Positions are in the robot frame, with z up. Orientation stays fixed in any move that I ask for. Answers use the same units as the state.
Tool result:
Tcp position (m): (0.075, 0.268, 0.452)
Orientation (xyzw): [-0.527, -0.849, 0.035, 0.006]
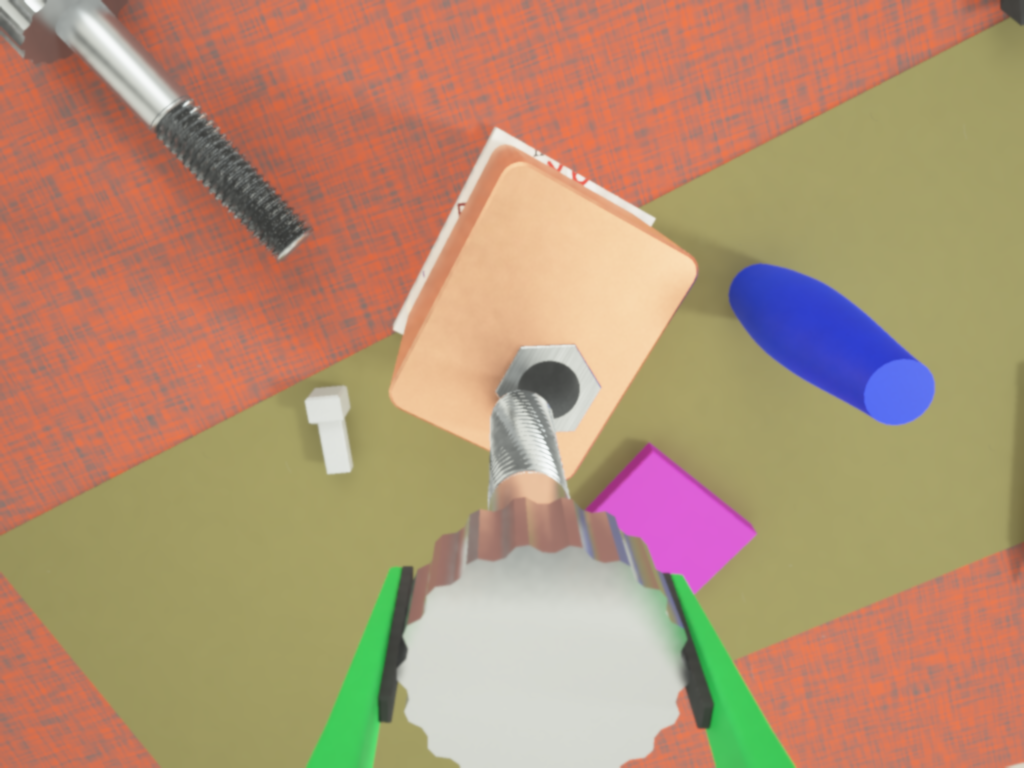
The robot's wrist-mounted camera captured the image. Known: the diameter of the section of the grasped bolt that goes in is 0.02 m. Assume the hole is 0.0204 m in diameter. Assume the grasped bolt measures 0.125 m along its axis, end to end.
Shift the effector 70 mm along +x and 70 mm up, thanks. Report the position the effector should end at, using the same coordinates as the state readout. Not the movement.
(0.145, 0.268, 0.522)
